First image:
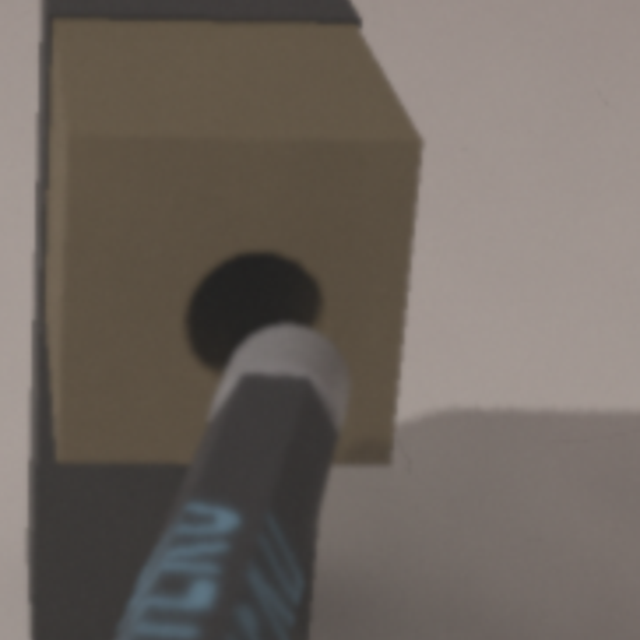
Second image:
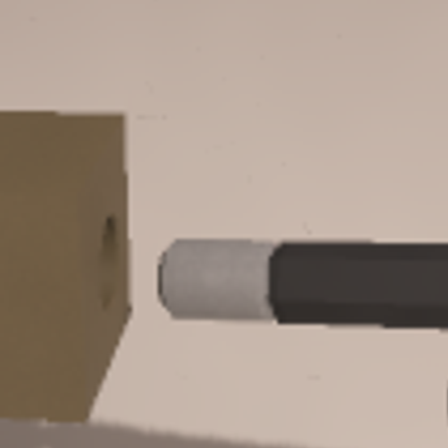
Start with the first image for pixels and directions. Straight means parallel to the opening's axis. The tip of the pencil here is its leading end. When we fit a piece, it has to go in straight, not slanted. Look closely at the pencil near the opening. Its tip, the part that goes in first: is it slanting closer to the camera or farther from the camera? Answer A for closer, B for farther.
B
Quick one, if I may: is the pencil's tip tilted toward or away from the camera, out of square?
Away
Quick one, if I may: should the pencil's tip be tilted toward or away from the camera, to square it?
Toward
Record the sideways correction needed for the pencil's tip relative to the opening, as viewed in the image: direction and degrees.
Left, 8.7°
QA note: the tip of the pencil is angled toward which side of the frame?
Right
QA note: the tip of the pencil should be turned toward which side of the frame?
Left
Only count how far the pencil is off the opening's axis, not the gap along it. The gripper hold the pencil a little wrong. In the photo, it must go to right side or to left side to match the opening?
Left side
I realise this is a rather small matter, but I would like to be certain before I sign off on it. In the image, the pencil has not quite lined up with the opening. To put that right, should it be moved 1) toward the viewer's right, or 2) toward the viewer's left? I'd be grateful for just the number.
2
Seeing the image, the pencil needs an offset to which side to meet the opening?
The left
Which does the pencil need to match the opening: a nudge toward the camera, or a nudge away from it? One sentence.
It needs a nudge toward the camera.
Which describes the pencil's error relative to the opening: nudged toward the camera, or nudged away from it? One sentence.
It's nudged away from the camera.
